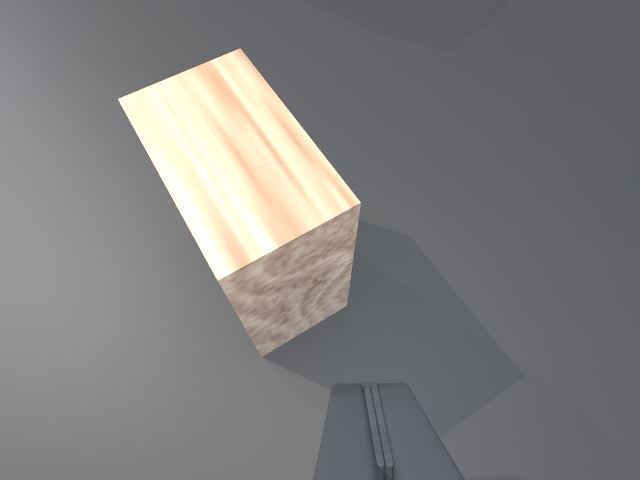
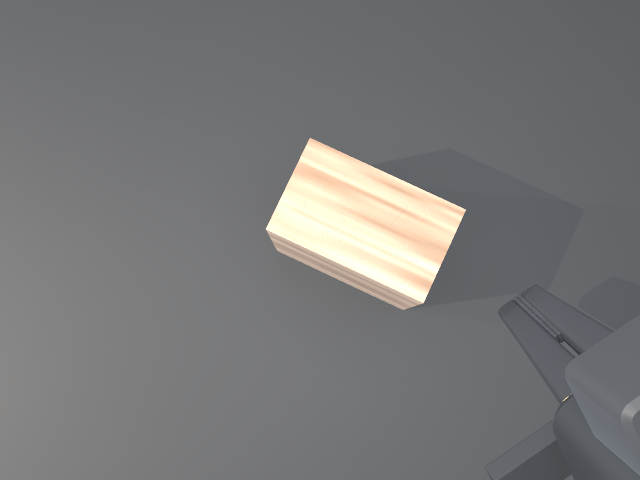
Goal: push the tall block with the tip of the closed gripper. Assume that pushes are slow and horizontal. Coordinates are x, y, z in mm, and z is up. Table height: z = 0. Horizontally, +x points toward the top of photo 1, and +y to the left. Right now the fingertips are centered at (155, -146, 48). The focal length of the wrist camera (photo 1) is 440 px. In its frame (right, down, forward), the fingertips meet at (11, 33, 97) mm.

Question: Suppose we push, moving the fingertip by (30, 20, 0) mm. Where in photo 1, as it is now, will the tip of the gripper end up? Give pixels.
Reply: (284, 265)

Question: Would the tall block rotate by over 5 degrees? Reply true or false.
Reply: false

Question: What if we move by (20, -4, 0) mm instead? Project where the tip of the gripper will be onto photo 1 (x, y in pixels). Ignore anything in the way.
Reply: (381, 303)

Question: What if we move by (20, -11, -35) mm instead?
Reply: (390, 339)

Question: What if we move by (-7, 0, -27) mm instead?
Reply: (361, 435)

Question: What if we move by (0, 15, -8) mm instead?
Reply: (303, 396)

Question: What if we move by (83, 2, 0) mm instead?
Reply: (350, 106)
